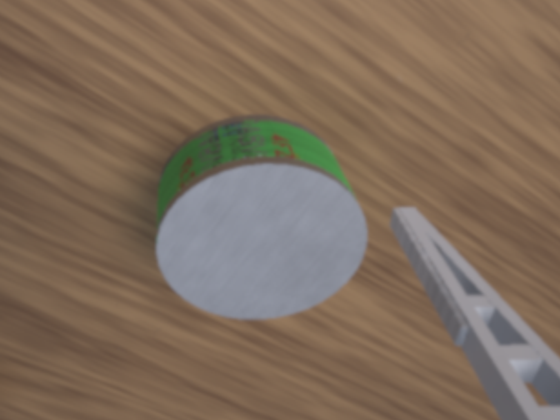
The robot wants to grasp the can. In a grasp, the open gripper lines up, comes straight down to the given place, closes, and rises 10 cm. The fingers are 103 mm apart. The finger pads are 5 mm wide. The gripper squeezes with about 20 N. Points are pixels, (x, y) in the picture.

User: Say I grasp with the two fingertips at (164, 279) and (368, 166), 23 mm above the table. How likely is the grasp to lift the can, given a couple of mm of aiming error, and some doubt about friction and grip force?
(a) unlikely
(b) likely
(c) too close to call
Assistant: b
